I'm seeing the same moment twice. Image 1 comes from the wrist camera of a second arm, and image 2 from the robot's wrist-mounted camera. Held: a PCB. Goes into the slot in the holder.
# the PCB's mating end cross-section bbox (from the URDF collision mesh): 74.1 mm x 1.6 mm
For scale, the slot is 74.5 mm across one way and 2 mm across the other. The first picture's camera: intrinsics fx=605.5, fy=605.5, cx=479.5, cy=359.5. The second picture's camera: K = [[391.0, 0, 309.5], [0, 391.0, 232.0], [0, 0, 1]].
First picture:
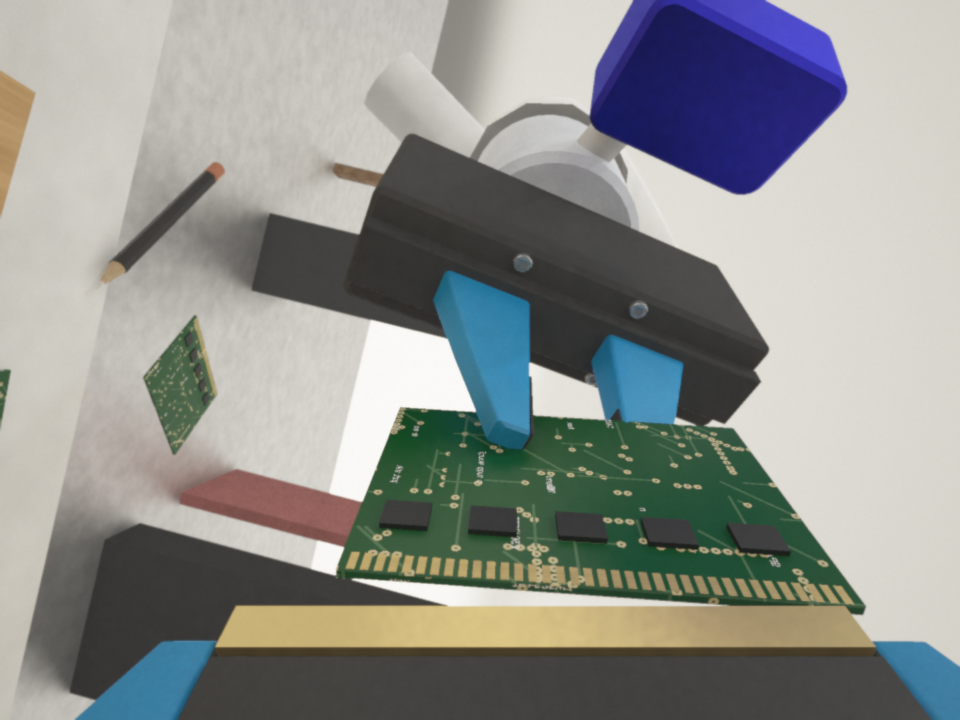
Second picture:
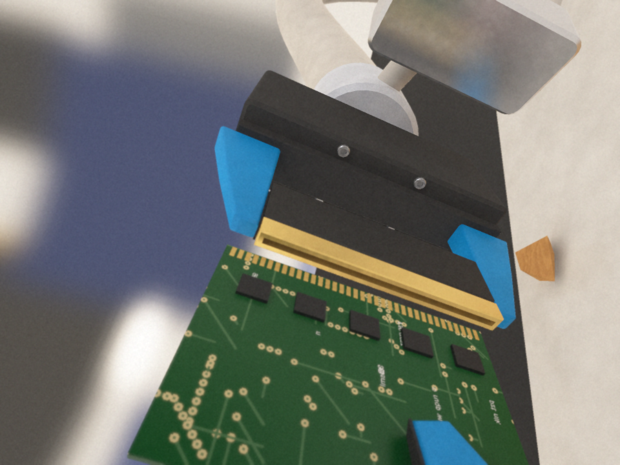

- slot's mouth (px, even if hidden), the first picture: (539, 620)
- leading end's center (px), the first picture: (597, 592)
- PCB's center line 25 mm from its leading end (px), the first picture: (578, 492)
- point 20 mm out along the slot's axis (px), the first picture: (528, 526)
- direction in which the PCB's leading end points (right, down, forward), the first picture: [-0.05, 0.36, -0.93]
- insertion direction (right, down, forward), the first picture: [0.00, 0.36, -0.93]
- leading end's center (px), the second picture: (357, 291)
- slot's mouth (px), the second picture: (385, 284)
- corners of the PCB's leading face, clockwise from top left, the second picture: (233, 245), (475, 329), (471, 333), (231, 250)
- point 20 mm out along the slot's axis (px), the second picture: (394, 339)
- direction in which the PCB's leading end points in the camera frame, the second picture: [0.09, -0.54, 0.84]
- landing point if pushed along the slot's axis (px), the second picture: (356, 277)
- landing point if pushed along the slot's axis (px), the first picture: (605, 625)
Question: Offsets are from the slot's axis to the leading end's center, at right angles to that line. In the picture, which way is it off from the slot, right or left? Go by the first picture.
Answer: right
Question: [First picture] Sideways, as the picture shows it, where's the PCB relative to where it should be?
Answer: Too far right
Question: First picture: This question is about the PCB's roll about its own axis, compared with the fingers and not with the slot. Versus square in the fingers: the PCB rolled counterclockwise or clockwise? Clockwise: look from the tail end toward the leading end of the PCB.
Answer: clockwise
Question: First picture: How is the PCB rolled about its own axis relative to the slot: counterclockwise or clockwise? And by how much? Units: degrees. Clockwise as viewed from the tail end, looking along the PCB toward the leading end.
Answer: 3° counterclockwise
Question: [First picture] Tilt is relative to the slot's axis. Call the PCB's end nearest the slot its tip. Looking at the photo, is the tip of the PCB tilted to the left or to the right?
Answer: To the left.
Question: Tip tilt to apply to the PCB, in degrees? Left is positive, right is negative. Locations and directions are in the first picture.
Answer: -3°
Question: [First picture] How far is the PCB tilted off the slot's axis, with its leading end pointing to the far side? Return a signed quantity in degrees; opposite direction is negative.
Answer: -1
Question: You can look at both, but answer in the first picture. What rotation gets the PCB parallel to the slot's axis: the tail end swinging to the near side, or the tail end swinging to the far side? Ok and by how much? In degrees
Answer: 1° to the near side
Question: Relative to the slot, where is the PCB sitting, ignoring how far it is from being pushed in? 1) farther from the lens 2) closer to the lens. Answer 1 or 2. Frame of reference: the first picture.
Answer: 1
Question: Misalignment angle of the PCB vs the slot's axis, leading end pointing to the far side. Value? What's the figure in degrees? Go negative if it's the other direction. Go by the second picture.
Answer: +1
